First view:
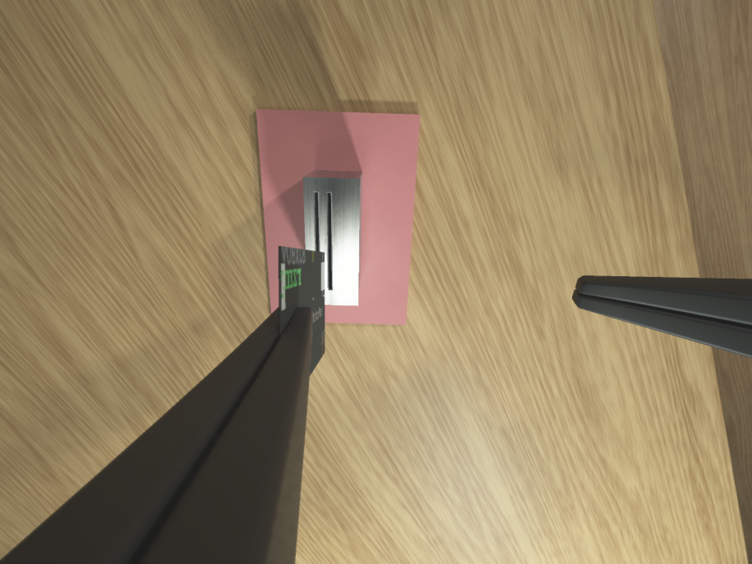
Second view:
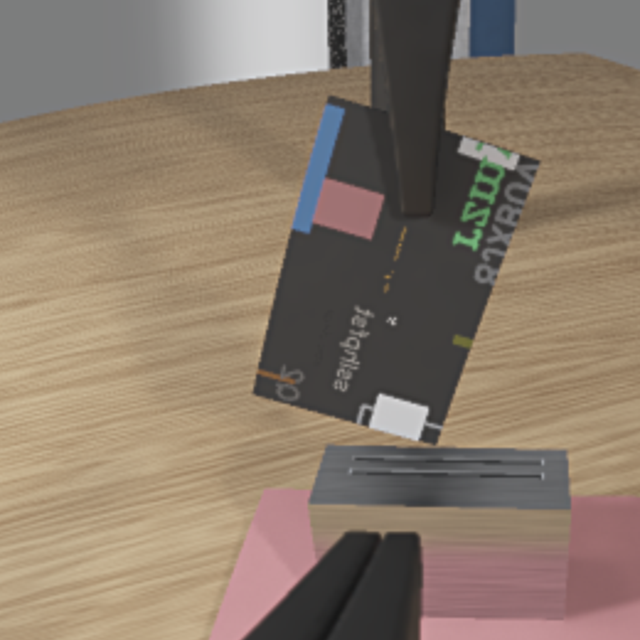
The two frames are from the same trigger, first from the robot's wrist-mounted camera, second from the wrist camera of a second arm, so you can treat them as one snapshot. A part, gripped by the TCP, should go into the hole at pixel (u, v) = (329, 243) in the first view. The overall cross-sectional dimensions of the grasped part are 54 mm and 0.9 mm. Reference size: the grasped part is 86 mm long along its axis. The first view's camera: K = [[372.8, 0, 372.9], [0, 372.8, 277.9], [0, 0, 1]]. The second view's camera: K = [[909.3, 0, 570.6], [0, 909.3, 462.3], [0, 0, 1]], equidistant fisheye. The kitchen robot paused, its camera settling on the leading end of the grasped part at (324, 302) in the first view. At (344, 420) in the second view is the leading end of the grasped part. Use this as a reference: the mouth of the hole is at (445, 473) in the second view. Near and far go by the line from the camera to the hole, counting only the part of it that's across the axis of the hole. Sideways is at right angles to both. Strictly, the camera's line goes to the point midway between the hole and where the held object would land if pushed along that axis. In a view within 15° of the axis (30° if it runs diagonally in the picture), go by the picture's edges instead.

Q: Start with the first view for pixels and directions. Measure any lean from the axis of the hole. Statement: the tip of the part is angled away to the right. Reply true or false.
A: true
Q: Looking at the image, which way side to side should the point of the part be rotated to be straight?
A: Left
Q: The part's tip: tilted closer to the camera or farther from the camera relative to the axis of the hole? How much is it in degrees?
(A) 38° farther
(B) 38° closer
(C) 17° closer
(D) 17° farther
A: D
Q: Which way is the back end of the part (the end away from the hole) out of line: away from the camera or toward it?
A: Toward it
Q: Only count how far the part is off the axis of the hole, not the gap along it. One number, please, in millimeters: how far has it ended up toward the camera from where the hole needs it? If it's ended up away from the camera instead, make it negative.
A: -27 mm
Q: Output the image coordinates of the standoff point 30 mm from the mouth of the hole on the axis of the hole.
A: (322, 260)
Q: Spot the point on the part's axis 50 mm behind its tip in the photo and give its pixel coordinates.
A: (304, 316)
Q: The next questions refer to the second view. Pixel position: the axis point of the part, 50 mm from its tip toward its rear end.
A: (392, 258)
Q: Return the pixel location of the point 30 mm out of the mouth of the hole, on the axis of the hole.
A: (443, 381)
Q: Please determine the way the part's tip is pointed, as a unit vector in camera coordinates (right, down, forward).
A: [-0.36, 0.80, 0.49]
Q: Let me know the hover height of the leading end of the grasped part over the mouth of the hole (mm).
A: 16 mm
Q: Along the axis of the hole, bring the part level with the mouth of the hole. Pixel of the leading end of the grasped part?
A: (348, 467)
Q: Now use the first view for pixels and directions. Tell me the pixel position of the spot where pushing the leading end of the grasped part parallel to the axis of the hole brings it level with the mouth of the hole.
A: (327, 290)
